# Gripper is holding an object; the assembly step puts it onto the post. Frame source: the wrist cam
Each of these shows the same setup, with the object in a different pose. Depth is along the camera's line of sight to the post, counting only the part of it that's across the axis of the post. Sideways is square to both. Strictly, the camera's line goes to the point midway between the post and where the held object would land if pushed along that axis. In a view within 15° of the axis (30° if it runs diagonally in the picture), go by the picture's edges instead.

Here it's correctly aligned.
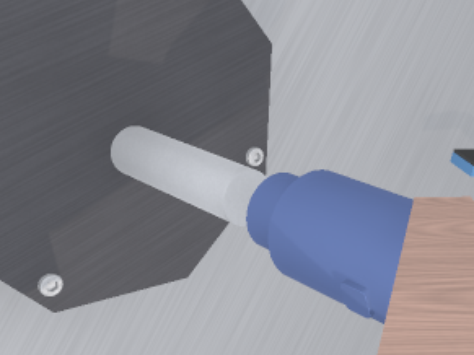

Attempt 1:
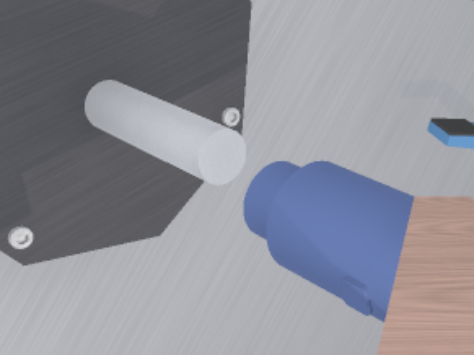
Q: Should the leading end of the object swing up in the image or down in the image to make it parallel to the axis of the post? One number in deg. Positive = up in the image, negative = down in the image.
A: 0
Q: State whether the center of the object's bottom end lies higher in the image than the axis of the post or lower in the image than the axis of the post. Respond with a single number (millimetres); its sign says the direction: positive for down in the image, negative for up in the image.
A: 3.8
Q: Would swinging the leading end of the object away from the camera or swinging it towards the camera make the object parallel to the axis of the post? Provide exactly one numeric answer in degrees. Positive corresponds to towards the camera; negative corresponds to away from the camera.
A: 0
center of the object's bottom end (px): [273, 198]
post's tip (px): [223, 157]
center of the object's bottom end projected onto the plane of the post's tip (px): [222, 174]
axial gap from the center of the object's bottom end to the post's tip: 18.4 mm

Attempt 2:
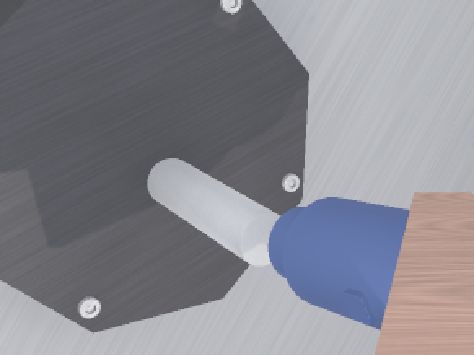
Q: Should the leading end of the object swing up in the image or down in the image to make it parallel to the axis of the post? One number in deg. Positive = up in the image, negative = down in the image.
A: 9
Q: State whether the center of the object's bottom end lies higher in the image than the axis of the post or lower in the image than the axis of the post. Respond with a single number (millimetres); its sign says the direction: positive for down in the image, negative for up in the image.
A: -3.6
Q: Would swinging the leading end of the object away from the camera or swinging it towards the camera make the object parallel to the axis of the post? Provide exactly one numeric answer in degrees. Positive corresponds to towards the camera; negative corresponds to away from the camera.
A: 8
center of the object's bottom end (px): [300, 243]
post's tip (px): [265, 240]
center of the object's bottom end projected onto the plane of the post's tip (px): [279, 231]
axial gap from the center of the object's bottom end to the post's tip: 8.9 mm

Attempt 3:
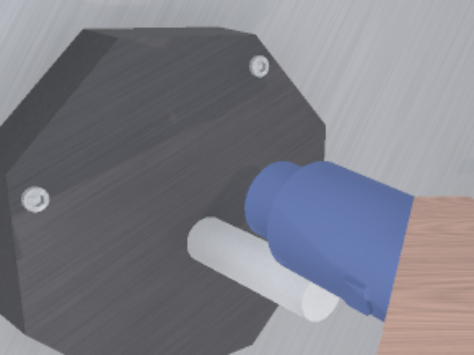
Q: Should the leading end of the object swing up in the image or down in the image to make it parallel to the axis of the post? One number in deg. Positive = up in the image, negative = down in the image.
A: -3
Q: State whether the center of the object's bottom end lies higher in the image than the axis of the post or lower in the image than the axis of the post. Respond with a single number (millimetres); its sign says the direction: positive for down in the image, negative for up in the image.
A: -16.9
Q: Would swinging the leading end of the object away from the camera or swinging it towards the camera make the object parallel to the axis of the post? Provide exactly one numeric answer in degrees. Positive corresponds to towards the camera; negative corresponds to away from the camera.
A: -2
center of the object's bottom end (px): [275, 198]
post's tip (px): [322, 296]
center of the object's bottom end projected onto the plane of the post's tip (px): [273, 198]
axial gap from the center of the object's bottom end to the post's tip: 0.7 mm

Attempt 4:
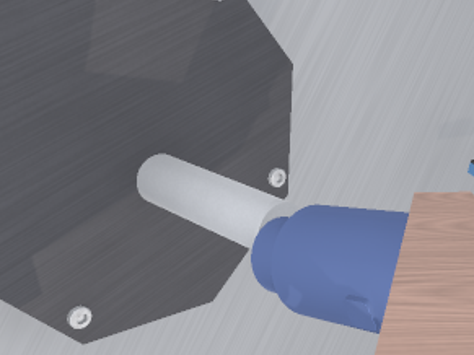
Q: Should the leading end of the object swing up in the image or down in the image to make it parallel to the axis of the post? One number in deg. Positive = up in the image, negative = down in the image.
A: 10
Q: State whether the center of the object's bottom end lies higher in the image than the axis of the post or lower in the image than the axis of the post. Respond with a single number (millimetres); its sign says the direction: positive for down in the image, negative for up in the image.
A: 5.2
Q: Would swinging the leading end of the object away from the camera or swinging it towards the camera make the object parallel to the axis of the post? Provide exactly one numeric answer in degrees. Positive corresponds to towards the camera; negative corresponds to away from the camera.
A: 8
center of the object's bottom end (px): [281, 254]
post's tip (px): [281, 230]
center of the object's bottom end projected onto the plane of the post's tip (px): [275, 252]
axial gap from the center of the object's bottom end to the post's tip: 2.0 mm

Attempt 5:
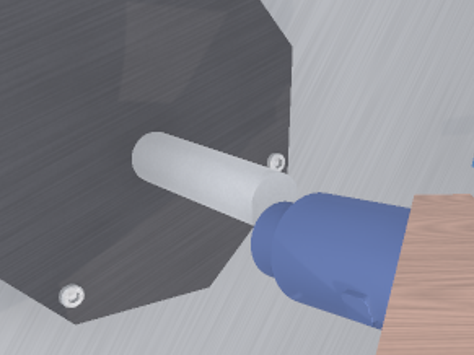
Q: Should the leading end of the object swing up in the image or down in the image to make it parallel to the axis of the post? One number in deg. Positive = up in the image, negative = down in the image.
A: 6
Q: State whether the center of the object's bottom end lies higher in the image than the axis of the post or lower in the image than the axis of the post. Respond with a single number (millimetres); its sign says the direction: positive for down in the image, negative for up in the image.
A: 7.6
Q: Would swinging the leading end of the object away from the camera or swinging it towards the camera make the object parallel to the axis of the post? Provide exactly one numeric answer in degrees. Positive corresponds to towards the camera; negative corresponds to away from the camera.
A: 4
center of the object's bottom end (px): [281, 239]
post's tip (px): [275, 202]
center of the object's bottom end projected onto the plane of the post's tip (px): [276, 237]
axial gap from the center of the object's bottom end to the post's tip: 1.7 mm
